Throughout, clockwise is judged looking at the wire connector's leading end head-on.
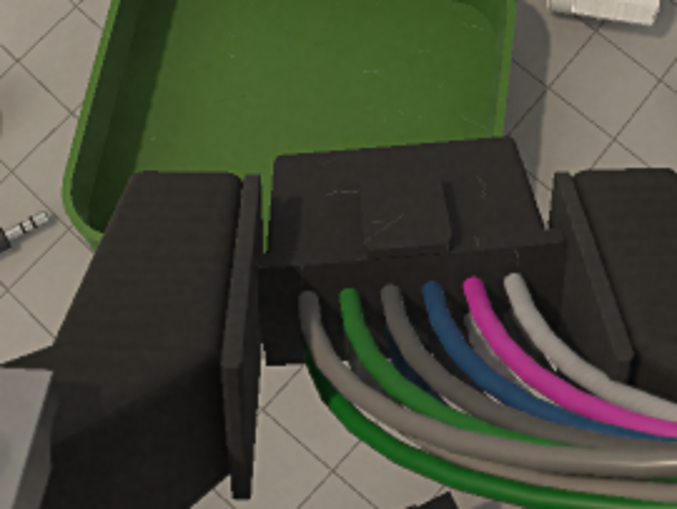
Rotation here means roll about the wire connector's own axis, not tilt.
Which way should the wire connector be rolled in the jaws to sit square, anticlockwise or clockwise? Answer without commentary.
Anticlockwise
